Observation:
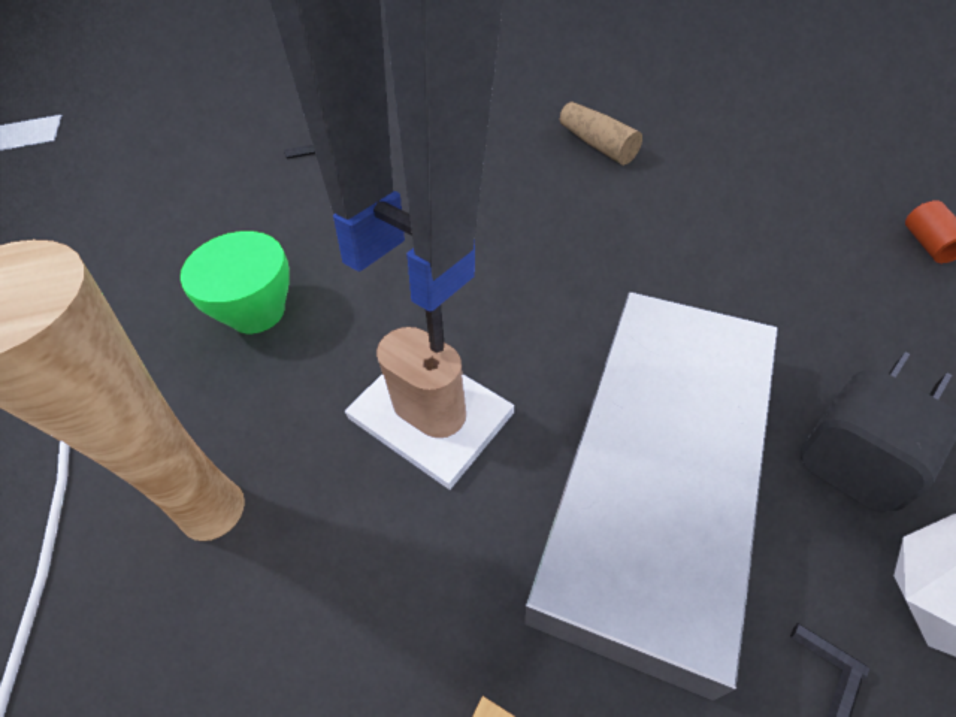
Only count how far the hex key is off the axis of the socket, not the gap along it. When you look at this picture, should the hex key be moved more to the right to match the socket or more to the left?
left
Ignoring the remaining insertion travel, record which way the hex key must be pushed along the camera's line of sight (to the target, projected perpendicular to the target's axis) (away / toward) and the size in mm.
Toward, 3.5 mm
